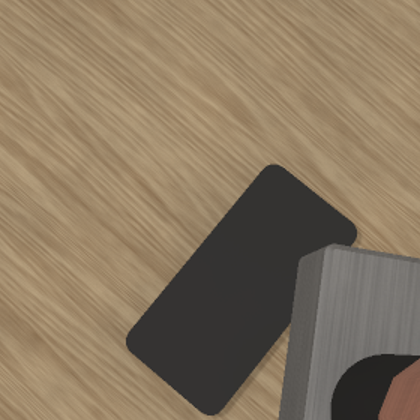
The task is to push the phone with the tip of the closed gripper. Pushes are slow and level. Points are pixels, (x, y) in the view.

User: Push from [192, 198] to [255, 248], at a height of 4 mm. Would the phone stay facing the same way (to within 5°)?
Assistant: No.

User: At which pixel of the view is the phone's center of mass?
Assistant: [242, 286]

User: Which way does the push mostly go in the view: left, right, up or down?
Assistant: right
